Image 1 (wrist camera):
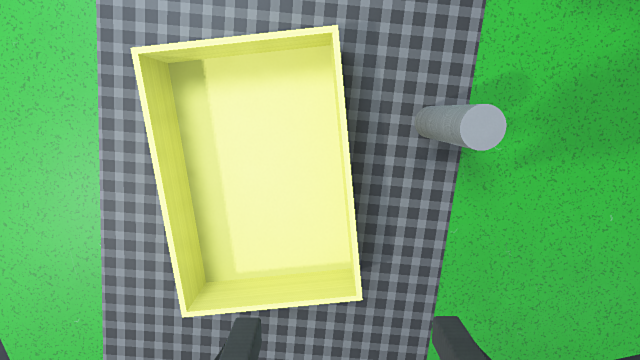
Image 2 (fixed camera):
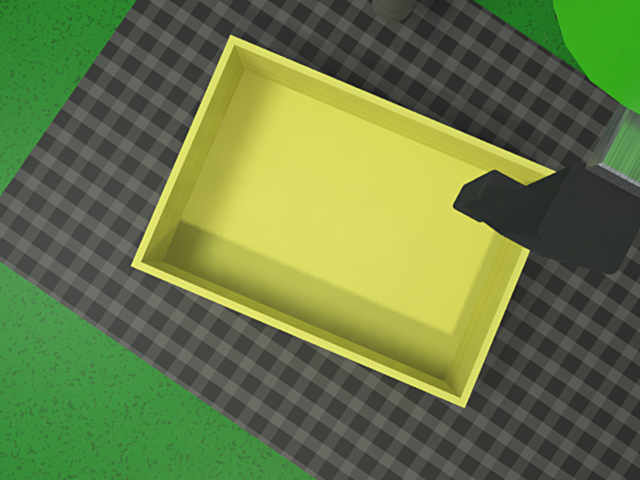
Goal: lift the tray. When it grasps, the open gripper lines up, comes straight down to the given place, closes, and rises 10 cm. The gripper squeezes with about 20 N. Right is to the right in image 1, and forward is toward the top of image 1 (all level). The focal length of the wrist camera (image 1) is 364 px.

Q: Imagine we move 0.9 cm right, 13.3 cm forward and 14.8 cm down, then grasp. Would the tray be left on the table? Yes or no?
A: Yes

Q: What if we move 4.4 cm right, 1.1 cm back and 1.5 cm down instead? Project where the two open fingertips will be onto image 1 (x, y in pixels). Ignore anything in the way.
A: (368, 334) and (520, 333)

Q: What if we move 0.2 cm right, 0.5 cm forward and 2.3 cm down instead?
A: (273, 290) and (421, 289)
